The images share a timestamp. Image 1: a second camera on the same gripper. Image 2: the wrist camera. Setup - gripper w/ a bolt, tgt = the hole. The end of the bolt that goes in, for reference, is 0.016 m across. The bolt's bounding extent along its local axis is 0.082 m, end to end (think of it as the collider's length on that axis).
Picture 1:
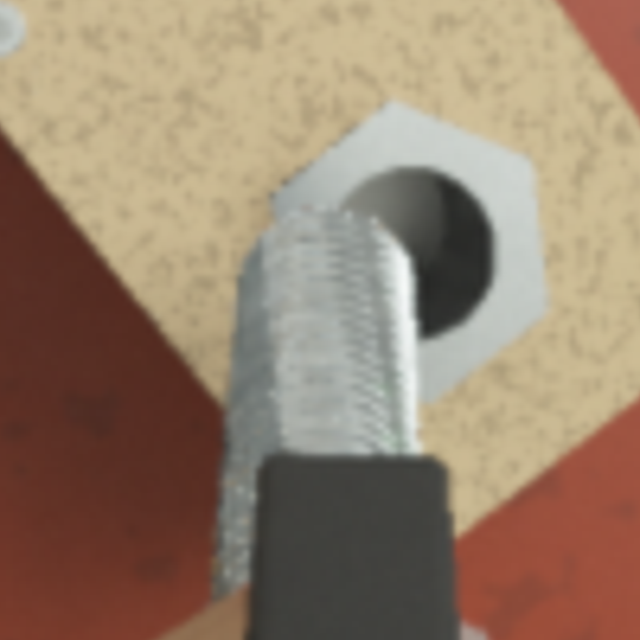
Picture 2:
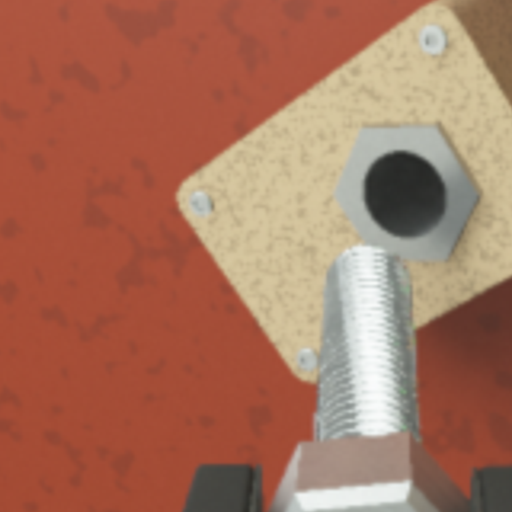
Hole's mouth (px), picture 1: (411, 255)
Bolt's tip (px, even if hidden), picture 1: (325, 284)
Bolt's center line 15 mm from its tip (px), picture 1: (323, 364)
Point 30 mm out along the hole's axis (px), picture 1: (443, 284)
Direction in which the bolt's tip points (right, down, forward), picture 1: [-0.01, -0.60, 0.80]
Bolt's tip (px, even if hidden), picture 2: (368, 283)
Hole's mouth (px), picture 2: (404, 195)
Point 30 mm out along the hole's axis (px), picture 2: (345, 249)
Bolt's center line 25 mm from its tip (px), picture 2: (367, 352)
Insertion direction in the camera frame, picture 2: [0.35, -0.50, 0.79]
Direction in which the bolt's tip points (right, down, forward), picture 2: [-0.01, -0.60, 0.80]
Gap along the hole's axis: 20.6 mm
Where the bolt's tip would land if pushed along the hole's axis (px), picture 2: (406, 244)
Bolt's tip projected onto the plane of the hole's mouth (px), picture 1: (312, 264)
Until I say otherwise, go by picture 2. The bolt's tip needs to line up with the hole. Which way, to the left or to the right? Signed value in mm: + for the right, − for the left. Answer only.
-0.6
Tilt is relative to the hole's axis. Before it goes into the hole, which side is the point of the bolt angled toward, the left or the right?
It's angled toward the left.
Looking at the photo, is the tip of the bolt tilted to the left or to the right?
To the left.
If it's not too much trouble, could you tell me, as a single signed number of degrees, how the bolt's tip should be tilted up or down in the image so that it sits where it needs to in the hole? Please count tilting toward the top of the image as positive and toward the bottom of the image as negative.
-5°
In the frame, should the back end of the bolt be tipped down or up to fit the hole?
up
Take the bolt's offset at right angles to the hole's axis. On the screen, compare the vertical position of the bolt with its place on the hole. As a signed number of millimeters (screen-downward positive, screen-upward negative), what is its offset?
+9.6 mm
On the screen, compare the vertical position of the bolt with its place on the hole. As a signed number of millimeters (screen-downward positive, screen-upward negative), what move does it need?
-9.6 mm
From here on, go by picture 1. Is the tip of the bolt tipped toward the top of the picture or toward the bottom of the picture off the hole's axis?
Up
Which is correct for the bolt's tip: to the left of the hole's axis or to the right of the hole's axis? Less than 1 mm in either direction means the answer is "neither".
Left
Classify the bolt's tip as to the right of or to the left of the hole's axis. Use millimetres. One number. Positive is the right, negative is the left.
-9.6
